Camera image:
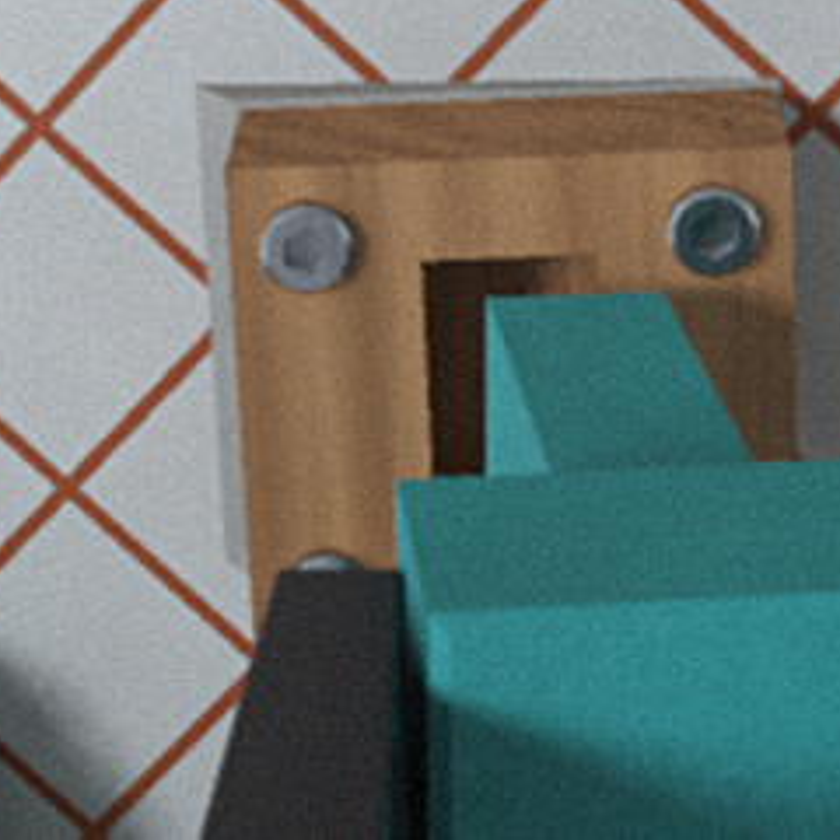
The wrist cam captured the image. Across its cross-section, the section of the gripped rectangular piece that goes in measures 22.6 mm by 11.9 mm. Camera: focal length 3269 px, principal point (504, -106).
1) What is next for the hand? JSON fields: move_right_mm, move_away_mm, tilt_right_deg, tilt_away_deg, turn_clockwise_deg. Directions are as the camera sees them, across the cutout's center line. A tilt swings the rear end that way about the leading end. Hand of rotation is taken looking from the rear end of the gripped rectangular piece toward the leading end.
{"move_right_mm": -3.9, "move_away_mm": -0.2, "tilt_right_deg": -7, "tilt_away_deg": 0, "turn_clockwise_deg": -2}
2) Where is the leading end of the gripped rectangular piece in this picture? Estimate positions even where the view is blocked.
(572, 450)
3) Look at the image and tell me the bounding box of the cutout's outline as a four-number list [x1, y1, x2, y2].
[420, 253, 607, 570]
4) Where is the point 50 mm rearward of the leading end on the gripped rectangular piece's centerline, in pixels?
(707, 793)
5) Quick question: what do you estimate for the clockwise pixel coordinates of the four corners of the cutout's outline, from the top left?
(420, 260), (595, 253), (607, 563), (435, 570)
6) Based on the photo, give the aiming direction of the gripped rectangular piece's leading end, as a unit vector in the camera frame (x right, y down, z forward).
[-0.12, -0.20, 0.97]
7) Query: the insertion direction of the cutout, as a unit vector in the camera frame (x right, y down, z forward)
[0.00, -0.21, 0.98]
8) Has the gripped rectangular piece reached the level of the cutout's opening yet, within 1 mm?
No
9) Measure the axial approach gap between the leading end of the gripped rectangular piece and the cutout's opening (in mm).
6.9 mm
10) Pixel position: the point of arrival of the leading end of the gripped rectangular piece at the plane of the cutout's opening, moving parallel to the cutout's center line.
(570, 414)
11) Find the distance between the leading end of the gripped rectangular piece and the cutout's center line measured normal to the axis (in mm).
3.9 mm
